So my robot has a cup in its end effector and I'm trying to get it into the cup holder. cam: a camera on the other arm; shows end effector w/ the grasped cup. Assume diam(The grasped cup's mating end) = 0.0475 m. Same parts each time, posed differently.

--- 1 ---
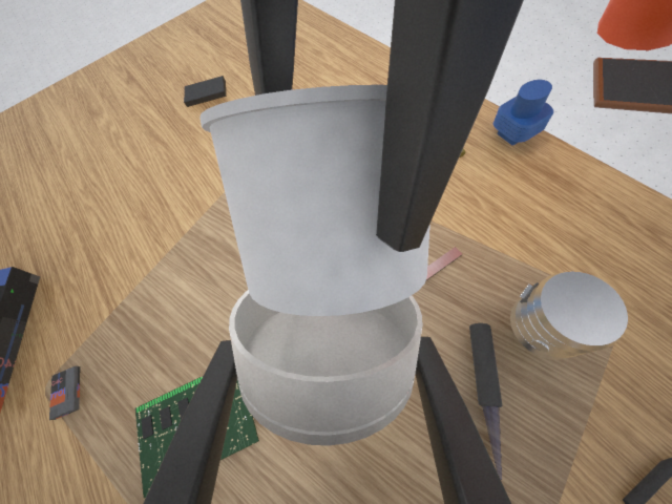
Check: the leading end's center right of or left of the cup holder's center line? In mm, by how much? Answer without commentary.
right, 3 mm

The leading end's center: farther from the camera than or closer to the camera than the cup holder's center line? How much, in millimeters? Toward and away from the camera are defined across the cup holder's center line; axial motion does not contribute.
closer, 6 mm

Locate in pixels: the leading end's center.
(337, 273)

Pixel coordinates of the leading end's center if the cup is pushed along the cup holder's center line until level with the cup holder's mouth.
(336, 319)

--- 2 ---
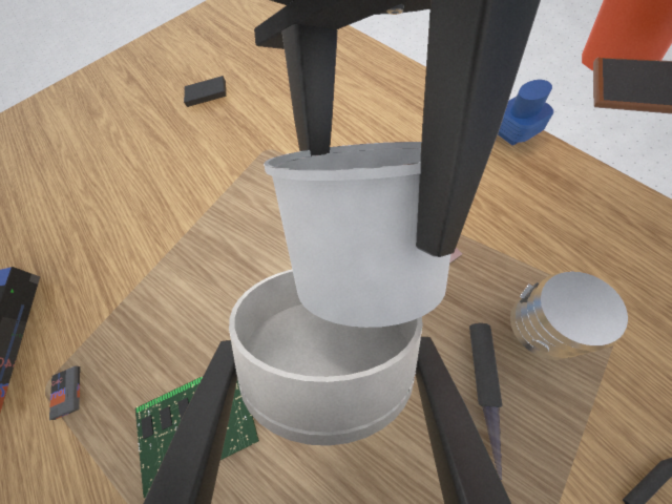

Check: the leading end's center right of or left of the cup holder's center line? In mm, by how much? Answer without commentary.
right, 14 mm

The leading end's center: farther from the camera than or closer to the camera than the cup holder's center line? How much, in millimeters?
farther, 8 mm

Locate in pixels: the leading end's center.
(369, 281)

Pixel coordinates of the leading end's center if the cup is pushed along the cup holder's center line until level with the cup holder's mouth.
(368, 295)

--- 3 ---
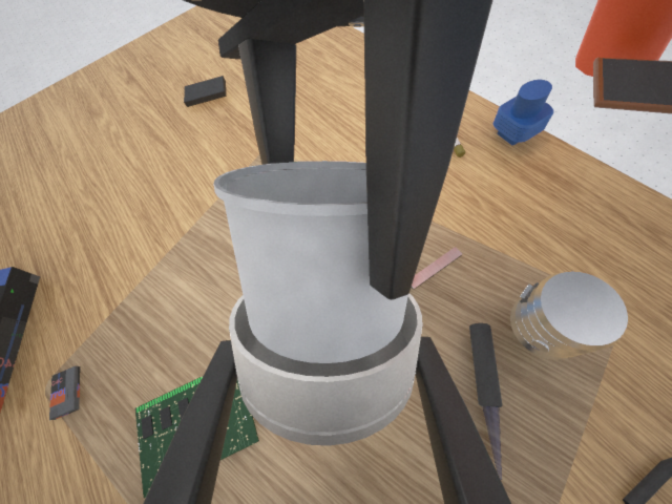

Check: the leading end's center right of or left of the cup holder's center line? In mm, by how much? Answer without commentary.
0 mm

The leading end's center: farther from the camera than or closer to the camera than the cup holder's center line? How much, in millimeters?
0 mm

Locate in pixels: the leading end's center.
(326, 307)

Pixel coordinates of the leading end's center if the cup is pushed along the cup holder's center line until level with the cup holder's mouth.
(326, 307)

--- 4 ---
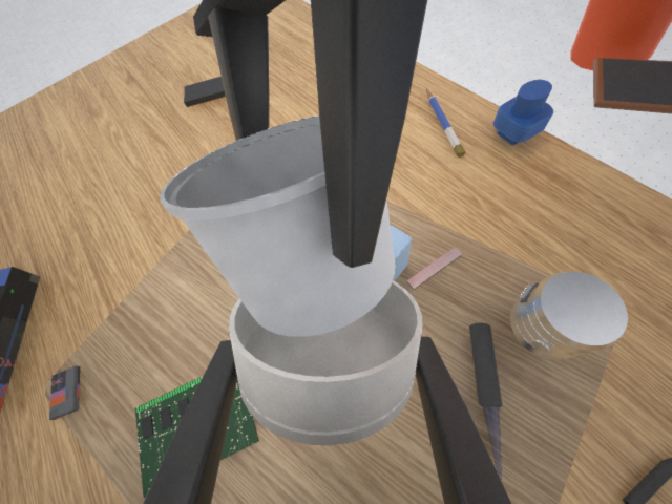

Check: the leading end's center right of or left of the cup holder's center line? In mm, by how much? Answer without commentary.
left, 2 mm

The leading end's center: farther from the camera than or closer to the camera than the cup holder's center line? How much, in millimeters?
farther, 5 mm

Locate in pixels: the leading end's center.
(320, 275)

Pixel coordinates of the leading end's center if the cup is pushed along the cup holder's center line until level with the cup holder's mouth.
(320, 298)

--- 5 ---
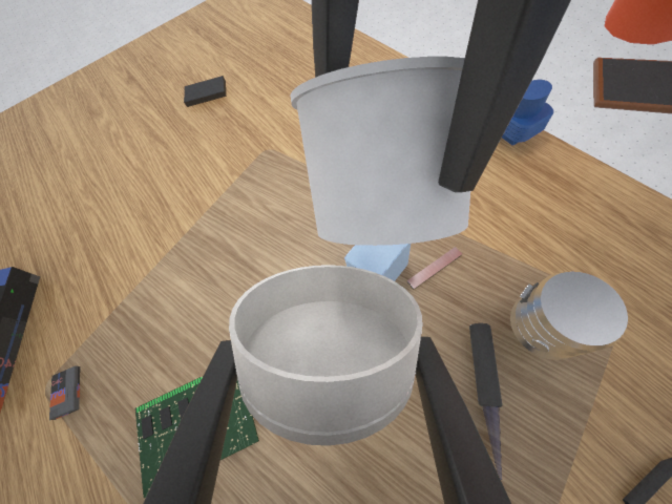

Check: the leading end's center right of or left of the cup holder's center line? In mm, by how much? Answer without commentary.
right, 19 mm

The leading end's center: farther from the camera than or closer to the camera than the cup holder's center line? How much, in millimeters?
farther, 16 mm

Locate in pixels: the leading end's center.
(389, 226)

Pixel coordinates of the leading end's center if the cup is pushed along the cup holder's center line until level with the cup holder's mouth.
(384, 284)

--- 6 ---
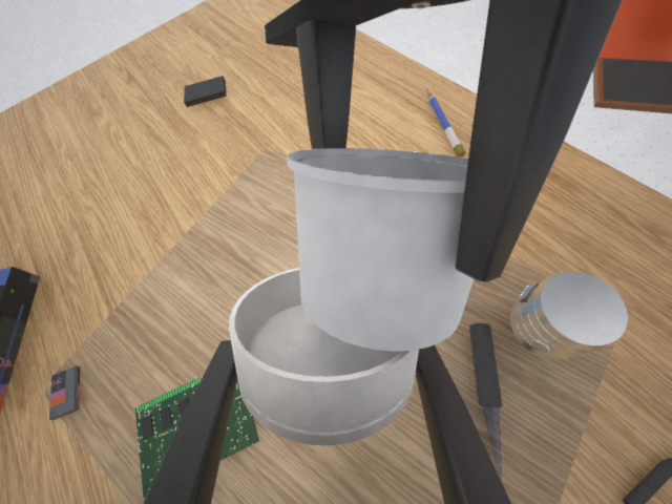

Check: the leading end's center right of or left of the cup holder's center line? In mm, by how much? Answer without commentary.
right, 16 mm

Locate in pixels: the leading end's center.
(379, 296)

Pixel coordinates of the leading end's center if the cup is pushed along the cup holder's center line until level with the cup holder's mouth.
(378, 308)
